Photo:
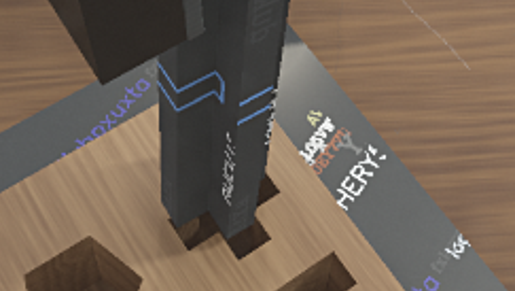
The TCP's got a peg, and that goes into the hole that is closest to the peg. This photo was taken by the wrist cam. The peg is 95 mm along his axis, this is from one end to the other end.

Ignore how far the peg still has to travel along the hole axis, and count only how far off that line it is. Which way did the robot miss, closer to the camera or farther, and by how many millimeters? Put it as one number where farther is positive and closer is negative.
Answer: +2 mm
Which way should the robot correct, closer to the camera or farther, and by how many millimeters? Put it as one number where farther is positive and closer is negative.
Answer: -2 mm
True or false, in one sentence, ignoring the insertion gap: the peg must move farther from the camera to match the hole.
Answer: False, it must not move farther from the camera.
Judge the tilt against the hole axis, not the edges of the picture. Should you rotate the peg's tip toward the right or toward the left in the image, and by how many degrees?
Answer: Toward the right, 2°
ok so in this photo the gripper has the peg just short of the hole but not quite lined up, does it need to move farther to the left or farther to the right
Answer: farther to the right
